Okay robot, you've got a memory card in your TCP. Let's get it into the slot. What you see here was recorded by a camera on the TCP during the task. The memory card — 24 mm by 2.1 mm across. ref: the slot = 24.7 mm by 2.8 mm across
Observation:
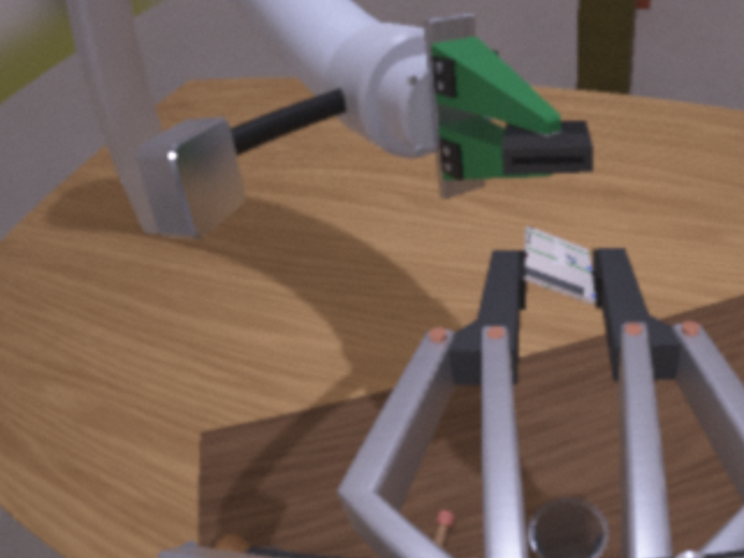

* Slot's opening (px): (547, 161)
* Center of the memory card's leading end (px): (557, 240)
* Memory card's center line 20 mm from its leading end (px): (559, 269)
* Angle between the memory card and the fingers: 0°
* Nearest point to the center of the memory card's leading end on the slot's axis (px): (548, 169)
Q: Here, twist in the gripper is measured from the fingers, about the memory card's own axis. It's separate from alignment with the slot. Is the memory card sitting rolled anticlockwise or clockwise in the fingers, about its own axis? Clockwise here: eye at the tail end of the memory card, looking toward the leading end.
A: Clockwise
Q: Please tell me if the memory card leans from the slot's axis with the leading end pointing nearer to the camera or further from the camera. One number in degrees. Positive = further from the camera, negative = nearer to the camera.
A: 0
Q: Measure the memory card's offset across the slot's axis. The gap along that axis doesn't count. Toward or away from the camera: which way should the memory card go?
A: Toward the camera
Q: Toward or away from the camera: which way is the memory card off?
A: Away from the camera
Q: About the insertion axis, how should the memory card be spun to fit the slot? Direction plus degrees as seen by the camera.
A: CCW 25°
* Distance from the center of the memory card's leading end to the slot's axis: 27.1 mm
